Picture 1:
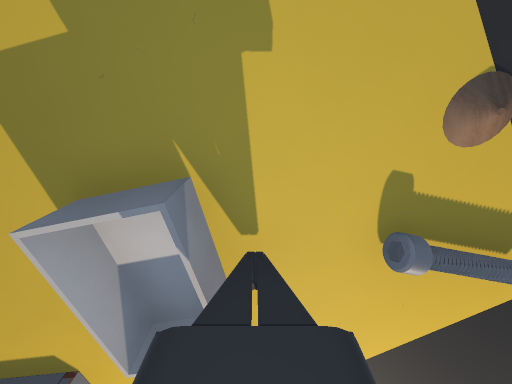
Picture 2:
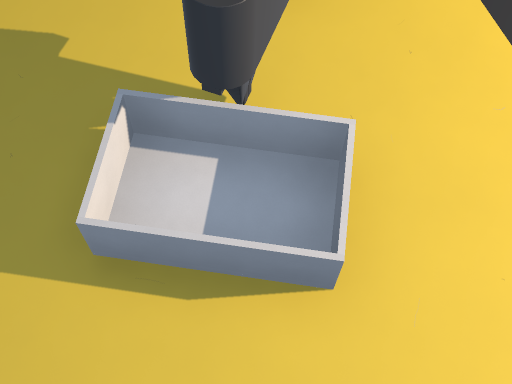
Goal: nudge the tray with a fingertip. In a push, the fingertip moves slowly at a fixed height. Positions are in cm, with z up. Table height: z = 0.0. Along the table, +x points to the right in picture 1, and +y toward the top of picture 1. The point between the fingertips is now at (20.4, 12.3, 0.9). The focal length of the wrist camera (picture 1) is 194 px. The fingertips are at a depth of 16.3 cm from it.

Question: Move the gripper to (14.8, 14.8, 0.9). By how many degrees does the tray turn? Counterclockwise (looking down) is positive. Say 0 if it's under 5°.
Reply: 24
